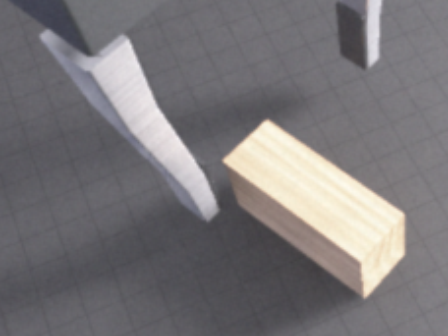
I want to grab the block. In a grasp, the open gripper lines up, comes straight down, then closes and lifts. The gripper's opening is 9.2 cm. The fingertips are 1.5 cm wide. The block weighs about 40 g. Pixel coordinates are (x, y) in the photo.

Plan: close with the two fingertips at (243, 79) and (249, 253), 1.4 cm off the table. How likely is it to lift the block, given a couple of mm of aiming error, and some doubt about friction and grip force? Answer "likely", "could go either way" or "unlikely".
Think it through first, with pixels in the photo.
Way in: clear.
The fingers overlap it by 2.0 cm from their tips.
They only catch its edge, so the first finger pushes it aside.
Answer: unlikely
